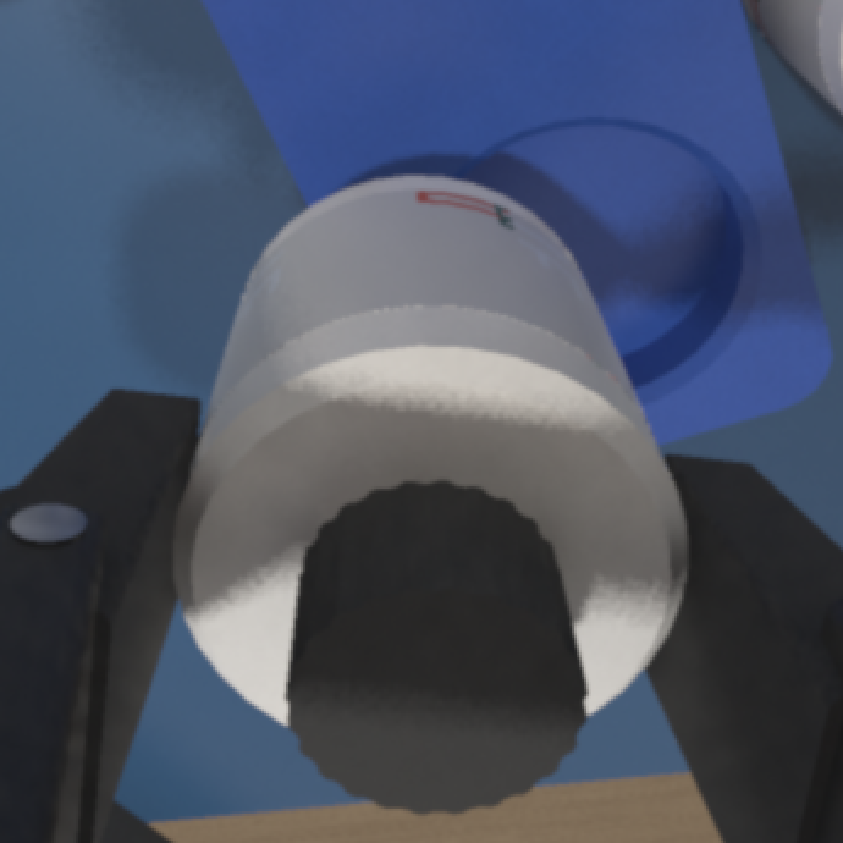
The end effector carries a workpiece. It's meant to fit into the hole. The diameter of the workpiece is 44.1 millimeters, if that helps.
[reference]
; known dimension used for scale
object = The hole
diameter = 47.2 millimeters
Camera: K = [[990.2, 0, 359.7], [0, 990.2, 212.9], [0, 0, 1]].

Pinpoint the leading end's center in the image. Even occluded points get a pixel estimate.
(414, 336)
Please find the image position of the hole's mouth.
(581, 280)
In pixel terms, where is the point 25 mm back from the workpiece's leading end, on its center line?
(421, 454)
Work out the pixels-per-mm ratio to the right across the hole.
7.0
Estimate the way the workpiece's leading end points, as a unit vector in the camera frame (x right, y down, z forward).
[0.02, -0.36, 0.93]
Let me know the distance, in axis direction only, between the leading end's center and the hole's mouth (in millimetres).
20.8 mm
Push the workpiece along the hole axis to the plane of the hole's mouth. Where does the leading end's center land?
(412, 252)
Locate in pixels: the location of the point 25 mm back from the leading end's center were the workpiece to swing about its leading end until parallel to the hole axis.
(418, 476)
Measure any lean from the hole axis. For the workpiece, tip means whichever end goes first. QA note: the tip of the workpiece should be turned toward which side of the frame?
Right
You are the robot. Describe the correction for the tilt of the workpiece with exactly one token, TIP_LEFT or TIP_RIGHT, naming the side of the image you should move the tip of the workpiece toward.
TIP_RIGHT
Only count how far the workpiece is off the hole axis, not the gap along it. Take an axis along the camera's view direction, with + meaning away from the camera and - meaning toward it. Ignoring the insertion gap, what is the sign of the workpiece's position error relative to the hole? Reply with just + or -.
-
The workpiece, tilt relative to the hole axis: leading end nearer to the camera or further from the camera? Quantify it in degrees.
further, 6°
